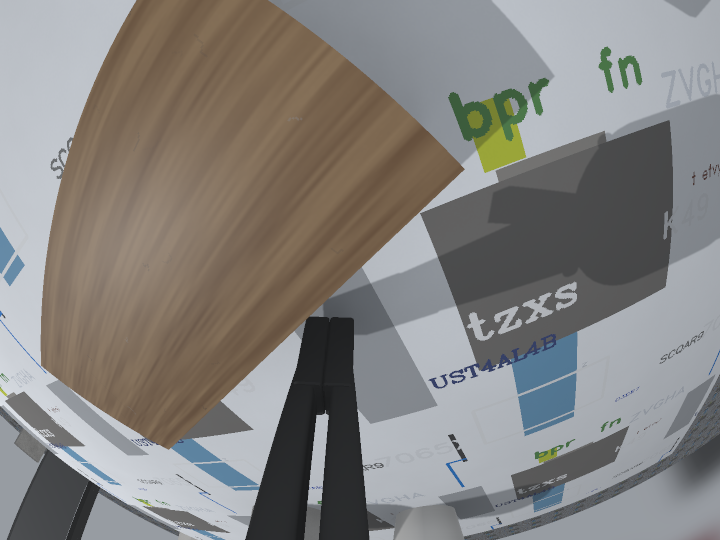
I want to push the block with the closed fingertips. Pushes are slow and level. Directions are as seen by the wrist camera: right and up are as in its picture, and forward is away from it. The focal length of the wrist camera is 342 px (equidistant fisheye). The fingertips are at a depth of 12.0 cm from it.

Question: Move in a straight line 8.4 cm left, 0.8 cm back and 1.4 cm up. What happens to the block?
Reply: It slides, and turns clockwise by about 40° (seen from above).

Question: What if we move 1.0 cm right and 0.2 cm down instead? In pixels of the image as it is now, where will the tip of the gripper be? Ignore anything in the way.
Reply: (357, 338)

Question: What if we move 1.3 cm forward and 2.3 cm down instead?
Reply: (334, 383)
